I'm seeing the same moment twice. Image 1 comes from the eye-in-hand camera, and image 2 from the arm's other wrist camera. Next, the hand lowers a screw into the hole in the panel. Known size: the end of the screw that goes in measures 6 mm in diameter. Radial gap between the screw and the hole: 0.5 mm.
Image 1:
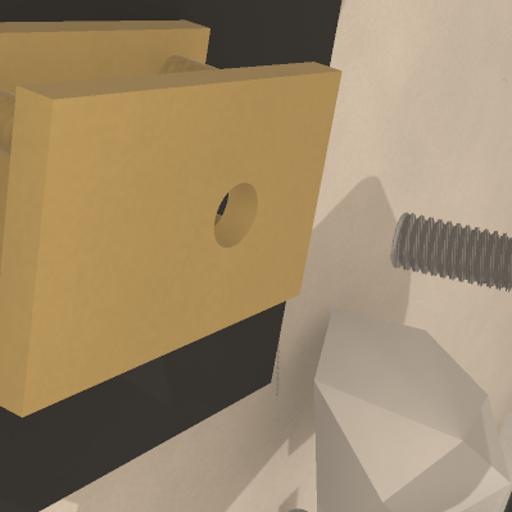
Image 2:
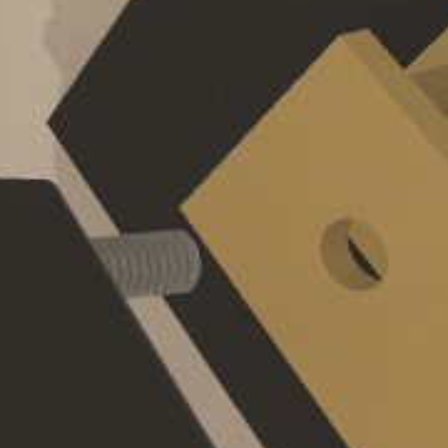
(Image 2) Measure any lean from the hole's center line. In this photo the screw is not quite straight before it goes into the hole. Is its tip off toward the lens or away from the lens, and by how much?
Toward the lens, 8°
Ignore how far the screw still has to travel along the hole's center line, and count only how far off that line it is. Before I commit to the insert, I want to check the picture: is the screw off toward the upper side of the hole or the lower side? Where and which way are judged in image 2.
It's off toward the upper side in the picture.
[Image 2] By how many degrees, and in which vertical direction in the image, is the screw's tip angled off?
11° down
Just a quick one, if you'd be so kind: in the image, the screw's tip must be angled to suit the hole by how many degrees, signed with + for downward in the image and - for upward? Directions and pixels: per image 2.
-11°
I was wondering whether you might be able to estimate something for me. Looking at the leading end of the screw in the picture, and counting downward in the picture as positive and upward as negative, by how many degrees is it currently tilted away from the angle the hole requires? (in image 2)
+11°
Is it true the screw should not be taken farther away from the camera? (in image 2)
Yes
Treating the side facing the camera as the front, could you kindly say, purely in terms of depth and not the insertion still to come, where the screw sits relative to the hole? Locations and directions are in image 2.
Behind it
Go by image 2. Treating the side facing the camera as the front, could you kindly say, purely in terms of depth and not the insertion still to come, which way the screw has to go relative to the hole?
Toward the front
